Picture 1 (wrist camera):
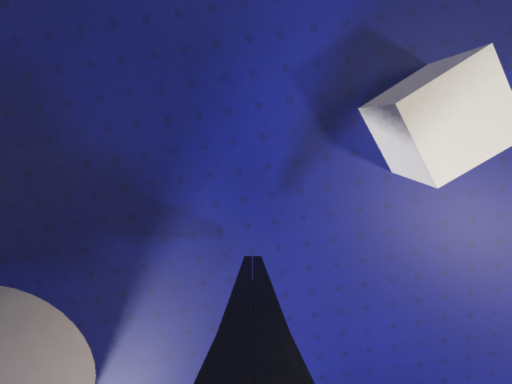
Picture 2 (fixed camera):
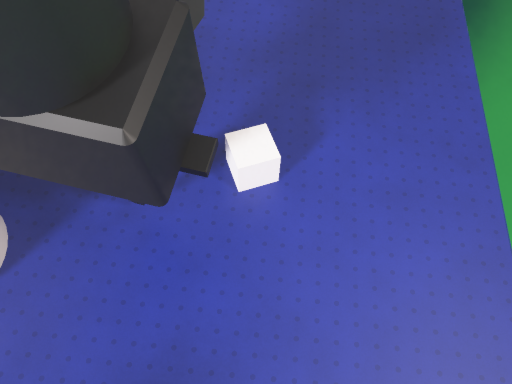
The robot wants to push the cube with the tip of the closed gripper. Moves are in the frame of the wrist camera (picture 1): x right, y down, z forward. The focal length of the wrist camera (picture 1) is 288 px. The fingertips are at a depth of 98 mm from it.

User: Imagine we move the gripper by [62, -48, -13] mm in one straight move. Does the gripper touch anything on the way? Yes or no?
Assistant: Yes
